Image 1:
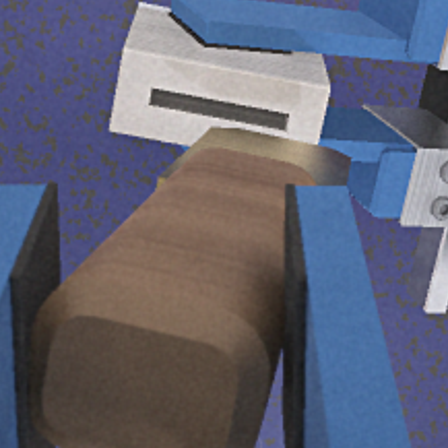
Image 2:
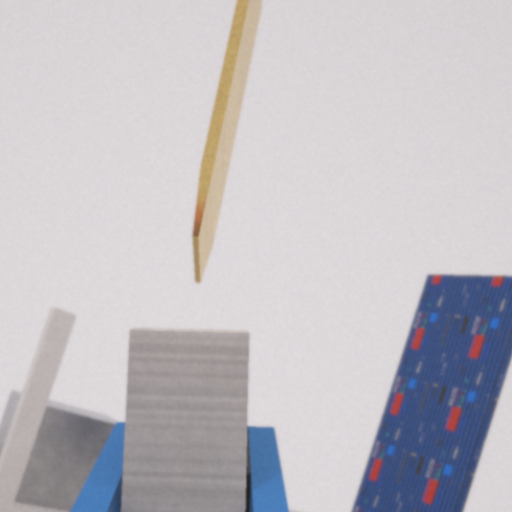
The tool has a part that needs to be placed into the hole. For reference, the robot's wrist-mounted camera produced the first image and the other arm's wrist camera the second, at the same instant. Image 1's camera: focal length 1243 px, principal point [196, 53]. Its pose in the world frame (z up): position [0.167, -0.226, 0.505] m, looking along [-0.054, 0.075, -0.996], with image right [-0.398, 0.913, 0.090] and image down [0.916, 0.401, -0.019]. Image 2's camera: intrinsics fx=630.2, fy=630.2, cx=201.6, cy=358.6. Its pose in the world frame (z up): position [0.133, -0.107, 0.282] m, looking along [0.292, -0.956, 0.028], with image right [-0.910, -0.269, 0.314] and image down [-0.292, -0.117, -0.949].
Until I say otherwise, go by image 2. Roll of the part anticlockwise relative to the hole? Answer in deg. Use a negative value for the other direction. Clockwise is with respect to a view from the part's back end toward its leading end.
1

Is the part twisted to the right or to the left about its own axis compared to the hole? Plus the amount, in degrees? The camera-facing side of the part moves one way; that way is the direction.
1° right

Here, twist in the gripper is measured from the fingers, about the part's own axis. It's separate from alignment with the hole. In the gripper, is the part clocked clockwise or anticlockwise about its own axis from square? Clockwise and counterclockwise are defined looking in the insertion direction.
Clockwise

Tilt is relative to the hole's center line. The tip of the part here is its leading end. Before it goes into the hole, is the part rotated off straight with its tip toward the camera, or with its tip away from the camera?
It's rotated with its tip toward the camera.

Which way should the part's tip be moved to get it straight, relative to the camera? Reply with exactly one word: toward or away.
away

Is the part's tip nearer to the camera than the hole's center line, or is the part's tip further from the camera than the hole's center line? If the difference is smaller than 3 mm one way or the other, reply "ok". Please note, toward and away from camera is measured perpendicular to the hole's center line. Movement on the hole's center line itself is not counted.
Nearer

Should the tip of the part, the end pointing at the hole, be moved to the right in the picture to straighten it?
Yes

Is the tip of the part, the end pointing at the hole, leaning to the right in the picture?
No
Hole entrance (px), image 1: [218, 110]
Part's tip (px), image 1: [284, 140]
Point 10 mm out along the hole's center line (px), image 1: [218, 127]
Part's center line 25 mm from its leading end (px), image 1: [270, 163]
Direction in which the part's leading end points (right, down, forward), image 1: [0.15, -0.07, 0.99]
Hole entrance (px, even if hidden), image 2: [196, 347]
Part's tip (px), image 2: [196, 261]
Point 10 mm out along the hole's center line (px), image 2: [198, 285]
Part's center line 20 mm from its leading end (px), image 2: [222, 140]
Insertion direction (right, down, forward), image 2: [-0.03, 0.99, -0.11]
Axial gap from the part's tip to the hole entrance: 10.8 mm
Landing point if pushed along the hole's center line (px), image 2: [194, 336]
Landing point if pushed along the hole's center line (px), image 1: [281, 120]
